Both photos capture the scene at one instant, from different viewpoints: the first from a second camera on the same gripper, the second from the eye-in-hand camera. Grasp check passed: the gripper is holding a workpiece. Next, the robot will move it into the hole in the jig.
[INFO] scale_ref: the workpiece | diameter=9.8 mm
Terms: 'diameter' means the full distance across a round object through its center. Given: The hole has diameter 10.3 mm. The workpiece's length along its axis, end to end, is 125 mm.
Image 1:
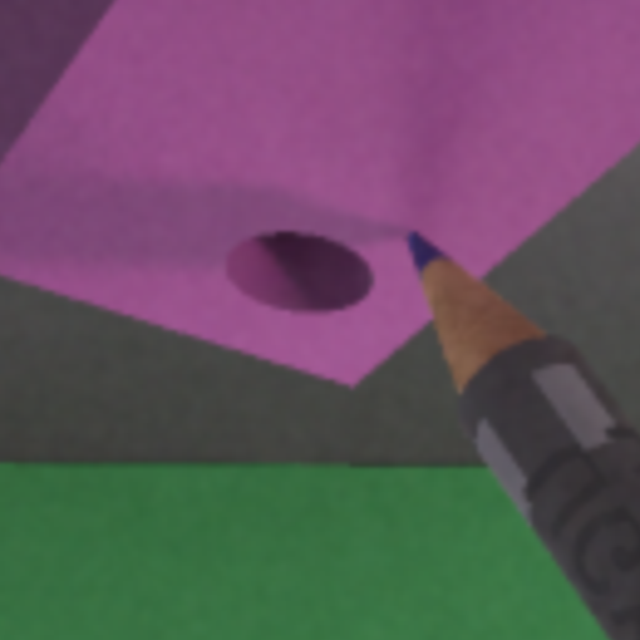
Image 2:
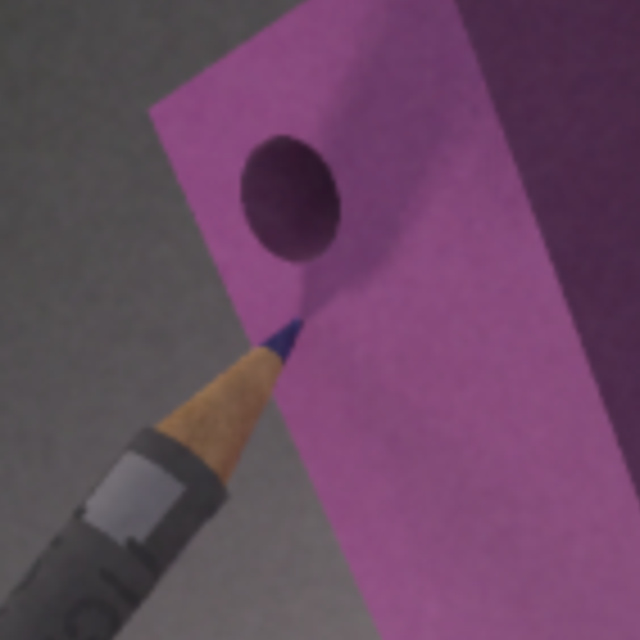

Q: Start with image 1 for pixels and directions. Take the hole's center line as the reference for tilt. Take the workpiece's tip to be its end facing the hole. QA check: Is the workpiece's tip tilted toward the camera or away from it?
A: The tip is tilted 11° away from the camera.

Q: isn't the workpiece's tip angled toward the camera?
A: no

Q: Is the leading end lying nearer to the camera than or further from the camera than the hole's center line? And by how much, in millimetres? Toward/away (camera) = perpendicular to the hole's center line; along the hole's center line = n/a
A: Nearer, 6 mm

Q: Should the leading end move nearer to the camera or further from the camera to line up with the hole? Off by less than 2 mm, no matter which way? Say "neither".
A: Further

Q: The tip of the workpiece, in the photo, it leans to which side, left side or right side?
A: left

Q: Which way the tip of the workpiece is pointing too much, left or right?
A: It points too much to the left.
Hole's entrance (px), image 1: (300, 274)
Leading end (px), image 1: (412, 236)
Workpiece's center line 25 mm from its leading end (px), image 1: (594, 492)
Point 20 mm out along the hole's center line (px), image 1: (307, 520)
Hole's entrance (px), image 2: (289, 200)
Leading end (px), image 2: (299, 321)
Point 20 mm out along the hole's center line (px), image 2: (114, 311)
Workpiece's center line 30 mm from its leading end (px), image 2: (75, 598)
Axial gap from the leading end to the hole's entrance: 0 mm
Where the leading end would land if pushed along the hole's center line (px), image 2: (302, 319)
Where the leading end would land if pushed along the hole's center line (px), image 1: (412, 232)
